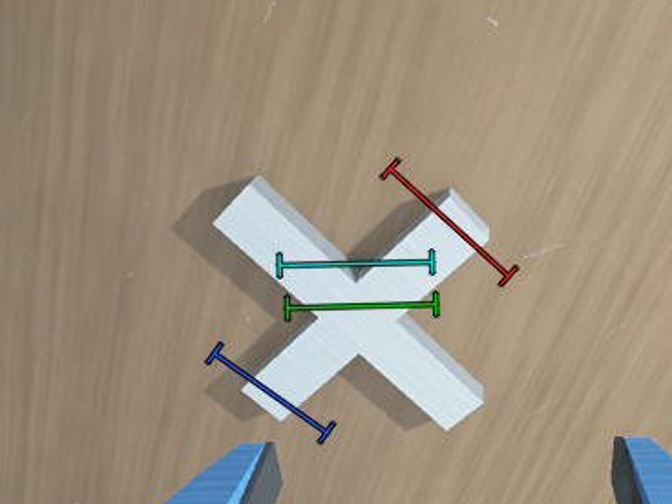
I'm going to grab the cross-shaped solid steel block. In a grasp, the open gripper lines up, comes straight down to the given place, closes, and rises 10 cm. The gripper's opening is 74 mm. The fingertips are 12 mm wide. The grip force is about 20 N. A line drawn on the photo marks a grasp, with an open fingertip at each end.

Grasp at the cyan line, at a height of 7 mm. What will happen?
A finger hits the cross-shaped solid steel block on the way in.
